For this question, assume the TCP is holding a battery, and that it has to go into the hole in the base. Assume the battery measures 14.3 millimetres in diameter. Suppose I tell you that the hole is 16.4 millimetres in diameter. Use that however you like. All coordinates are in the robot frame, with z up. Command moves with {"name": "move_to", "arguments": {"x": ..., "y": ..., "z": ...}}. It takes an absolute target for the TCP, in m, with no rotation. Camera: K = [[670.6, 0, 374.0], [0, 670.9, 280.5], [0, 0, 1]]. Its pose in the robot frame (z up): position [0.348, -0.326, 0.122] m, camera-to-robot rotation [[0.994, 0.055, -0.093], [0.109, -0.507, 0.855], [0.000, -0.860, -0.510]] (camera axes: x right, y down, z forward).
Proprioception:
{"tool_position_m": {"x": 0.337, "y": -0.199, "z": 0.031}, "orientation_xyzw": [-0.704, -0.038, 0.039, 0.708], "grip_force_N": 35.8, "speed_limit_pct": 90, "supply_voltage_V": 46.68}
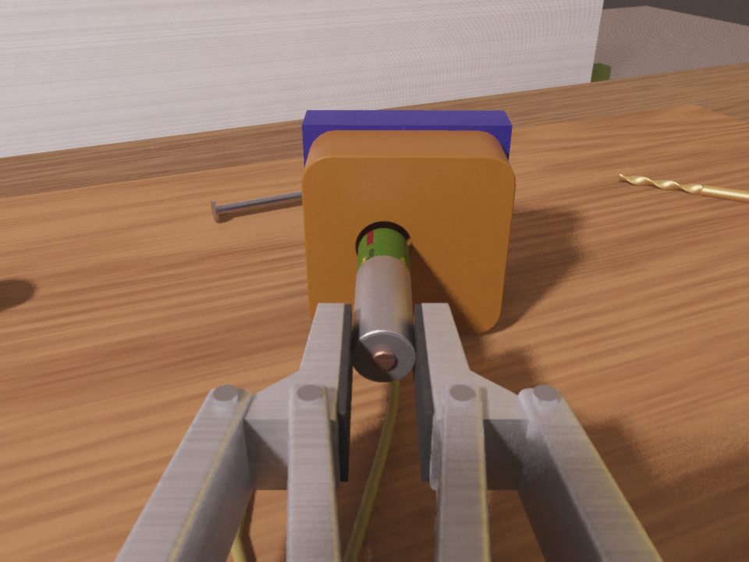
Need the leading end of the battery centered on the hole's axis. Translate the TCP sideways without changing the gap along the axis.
{"name": "move_to", "arguments": {"x": 0.337, "y": -0.199, "z": 0.031}}

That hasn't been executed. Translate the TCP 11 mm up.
{"name": "move_to", "arguments": {"x": 0.337, "y": -0.199, "z": 0.042}}
